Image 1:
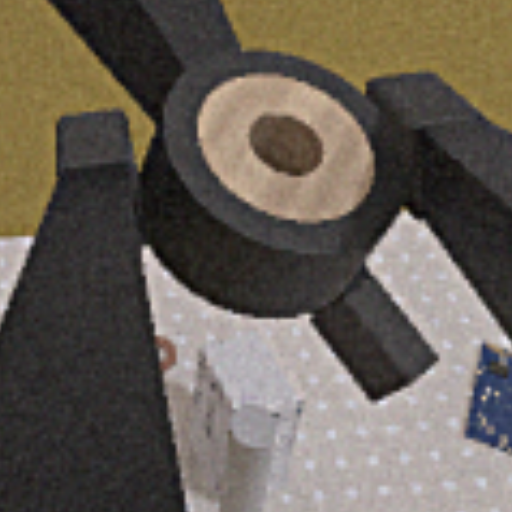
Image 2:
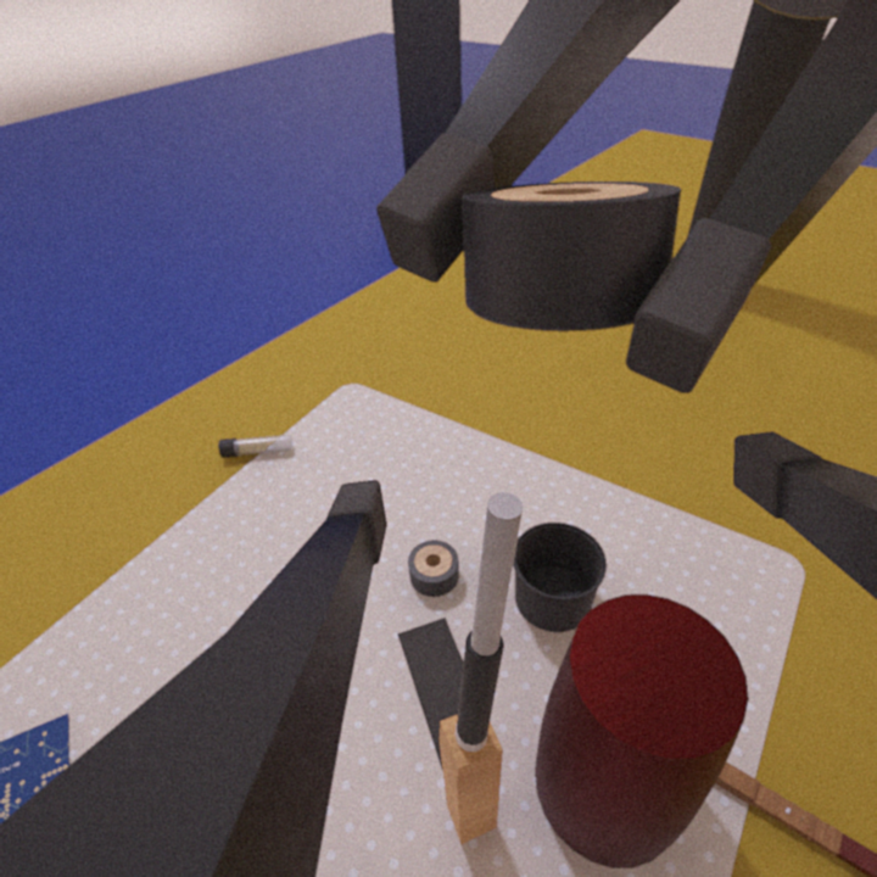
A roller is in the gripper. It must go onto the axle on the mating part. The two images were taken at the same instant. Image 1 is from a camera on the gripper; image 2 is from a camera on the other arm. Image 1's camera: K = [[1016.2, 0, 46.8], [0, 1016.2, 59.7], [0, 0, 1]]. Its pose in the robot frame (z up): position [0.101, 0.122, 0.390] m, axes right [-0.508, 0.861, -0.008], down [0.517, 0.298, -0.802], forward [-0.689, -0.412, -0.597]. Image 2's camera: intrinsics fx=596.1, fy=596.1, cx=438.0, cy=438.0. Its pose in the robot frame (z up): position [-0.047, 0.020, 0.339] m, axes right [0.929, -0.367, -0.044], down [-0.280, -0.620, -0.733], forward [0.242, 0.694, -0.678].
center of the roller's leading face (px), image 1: x=245, y=216
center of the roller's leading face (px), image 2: x=562, y=303
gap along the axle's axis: 53 mm
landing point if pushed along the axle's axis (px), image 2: x=523, y=519
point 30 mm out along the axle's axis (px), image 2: x=520, y=400
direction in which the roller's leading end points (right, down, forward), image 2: [0.05, 0.89, 0.46]
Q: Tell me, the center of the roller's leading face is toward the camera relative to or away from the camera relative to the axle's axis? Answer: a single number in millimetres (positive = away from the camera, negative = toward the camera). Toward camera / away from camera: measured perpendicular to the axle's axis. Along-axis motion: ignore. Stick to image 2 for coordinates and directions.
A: -3
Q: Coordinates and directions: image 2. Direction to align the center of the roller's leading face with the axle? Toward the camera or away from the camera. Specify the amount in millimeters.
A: away, 3 mm
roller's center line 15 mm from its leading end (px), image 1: x=280, y=152
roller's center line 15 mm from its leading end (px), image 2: x=567, y=205
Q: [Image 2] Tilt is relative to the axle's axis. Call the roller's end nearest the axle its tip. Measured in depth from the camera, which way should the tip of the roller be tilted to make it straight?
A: Away from the camera
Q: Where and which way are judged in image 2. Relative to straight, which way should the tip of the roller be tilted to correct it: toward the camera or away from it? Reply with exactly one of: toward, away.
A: away
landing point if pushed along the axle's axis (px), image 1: x=220, y=421
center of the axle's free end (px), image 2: x=505, y=505
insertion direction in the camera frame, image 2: [-0.03, 0.75, 0.66]
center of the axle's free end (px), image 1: x=253, y=425
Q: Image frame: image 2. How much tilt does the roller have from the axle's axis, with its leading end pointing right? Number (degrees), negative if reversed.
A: 7
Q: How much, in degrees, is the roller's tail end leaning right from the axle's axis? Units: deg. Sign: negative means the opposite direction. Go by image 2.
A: -7
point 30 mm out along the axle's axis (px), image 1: x=270, y=321
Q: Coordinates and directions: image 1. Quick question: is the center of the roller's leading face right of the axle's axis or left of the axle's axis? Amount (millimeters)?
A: left, 6 mm
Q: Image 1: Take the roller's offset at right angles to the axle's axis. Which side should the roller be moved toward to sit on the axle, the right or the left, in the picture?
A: right
